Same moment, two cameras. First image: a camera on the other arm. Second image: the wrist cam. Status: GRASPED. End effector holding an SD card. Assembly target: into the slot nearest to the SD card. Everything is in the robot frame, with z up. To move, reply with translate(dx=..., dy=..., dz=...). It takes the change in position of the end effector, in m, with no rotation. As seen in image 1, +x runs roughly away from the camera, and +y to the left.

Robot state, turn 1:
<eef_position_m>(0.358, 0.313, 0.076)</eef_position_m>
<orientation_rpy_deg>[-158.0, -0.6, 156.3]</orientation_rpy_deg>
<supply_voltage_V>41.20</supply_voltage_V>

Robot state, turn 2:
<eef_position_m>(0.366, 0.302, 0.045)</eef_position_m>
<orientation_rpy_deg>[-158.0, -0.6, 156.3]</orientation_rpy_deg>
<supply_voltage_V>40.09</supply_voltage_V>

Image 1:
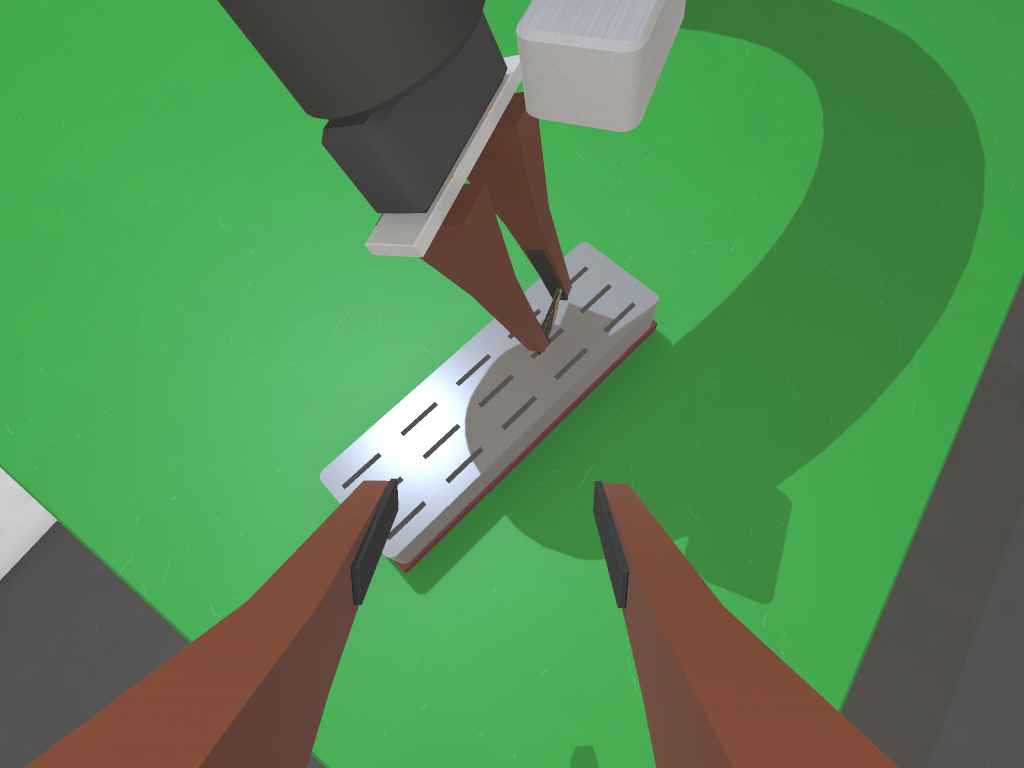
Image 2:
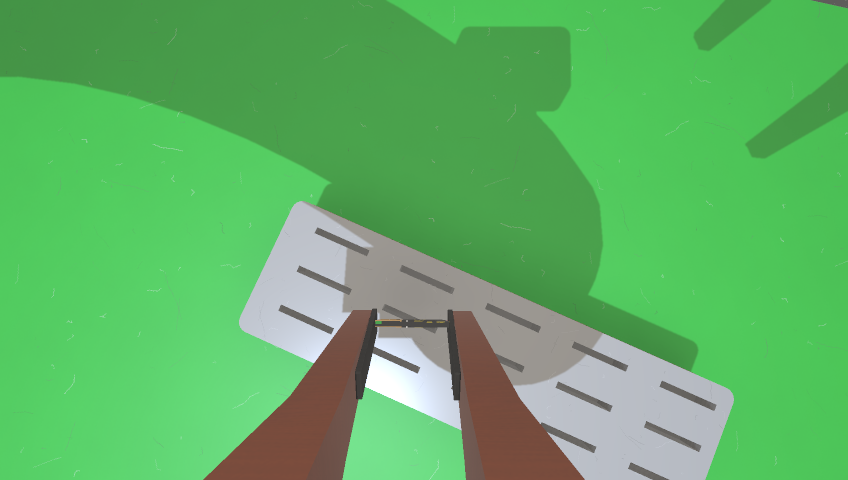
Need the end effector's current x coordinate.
0.366 m

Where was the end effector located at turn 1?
(0.358, 0.313, 0.076)

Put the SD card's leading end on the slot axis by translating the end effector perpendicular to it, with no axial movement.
translate(dx=0.001, dy=-0.001, dz=0.000)

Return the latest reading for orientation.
[-158.0, -0.6, 156.3]
